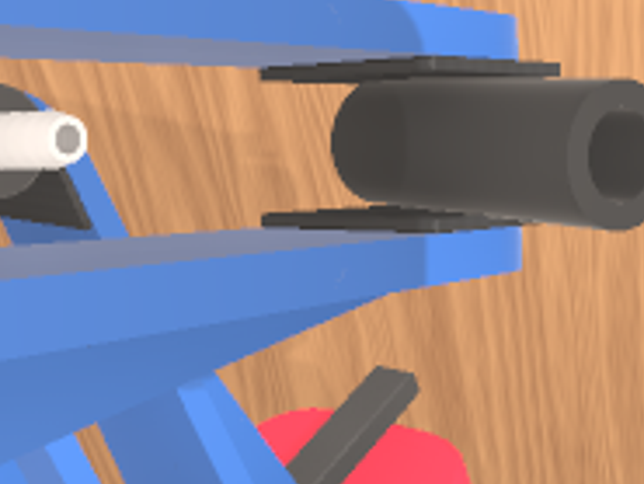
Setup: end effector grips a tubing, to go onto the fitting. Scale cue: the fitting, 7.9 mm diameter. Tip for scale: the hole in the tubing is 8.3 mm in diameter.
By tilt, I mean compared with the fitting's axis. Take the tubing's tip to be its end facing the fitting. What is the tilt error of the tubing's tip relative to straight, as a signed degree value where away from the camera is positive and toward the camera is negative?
+12°
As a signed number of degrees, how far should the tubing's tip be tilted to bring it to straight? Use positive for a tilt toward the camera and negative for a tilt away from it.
+12°
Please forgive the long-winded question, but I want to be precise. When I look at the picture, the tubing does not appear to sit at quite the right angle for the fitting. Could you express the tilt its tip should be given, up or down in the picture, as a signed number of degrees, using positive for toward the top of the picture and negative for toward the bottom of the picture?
-3°
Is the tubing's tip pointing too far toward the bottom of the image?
No
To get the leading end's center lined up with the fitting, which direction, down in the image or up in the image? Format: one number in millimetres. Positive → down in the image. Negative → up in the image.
-1.1
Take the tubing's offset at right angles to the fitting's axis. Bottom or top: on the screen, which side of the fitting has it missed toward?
bottom
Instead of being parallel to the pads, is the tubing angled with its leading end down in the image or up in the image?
up
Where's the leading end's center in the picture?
(381, 140)
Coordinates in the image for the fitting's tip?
(68, 139)
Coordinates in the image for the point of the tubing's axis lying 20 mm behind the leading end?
(505, 148)
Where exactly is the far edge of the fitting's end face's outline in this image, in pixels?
(87, 138)
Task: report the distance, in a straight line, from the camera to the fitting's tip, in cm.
18.5 cm
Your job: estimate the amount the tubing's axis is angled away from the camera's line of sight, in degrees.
36
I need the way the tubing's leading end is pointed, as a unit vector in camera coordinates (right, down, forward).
[-0.64, -0.03, 0.77]
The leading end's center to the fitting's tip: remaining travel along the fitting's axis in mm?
54.1 mm
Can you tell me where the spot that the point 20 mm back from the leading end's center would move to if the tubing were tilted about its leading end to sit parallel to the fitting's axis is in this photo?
(534, 137)
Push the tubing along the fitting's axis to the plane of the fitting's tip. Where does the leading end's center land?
(74, 147)
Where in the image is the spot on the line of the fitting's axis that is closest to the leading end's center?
(375, 130)
